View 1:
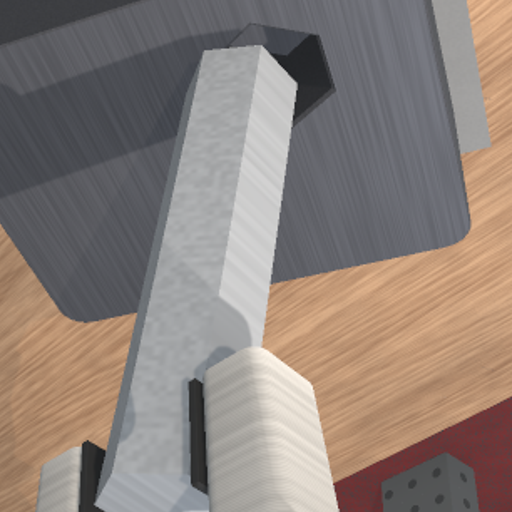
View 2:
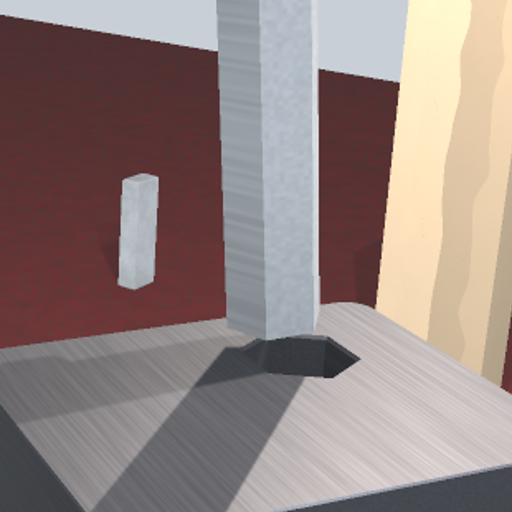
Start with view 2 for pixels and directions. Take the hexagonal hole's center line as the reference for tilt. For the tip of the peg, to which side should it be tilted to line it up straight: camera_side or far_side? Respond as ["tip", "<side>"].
["tip", "camera_side"]

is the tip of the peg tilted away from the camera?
yes

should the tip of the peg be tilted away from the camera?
no

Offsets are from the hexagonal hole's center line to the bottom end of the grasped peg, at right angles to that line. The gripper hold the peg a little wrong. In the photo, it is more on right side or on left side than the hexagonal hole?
Left side

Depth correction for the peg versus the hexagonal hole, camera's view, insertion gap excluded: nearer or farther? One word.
nearer

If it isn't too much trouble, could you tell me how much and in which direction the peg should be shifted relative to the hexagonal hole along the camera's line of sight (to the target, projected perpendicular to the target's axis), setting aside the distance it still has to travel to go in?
1 mm toward the camera

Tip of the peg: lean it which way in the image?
Left

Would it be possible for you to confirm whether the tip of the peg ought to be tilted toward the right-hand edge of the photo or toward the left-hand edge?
It ought to be tilted toward the left-hand edge.

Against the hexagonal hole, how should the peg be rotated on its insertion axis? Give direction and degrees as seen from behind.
Clockwise 22°

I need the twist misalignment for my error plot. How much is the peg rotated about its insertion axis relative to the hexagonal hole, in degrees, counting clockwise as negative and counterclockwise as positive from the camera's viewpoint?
22°
